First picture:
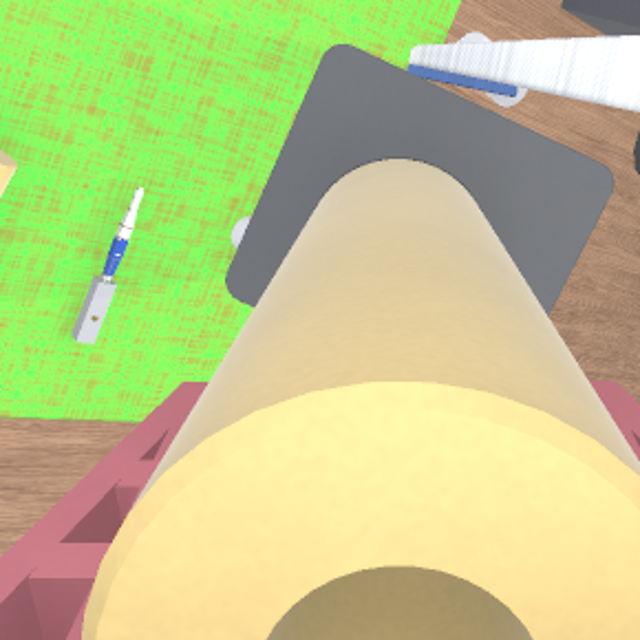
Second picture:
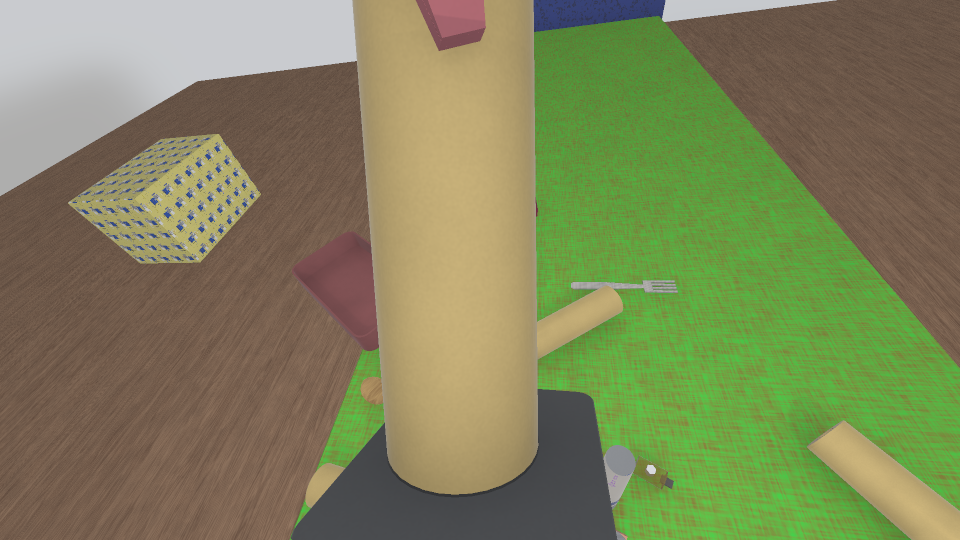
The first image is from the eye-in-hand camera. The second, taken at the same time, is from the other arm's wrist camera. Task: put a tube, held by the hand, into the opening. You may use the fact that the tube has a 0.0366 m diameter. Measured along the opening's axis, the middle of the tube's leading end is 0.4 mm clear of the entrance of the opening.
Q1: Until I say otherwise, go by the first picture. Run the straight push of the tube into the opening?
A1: Yes. It's lined up and straight, so slide it straight in.
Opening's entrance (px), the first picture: (397, 249)
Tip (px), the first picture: (397, 250)
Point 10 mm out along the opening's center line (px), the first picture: (397, 260)
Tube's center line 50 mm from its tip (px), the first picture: (397, 320)
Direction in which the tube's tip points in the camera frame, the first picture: [0.01, -0.17, 0.99]
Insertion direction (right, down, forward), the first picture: [0.01, -0.17, 0.99]
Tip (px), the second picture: (463, 437)
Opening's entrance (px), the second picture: (463, 438)
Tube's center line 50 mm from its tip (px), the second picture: (454, 234)
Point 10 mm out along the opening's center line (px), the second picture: (461, 401)
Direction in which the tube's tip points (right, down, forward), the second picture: [0.03, 0.99, 0.14]
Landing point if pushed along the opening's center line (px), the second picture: (463, 438)
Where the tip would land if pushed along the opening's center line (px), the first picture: (397, 249)
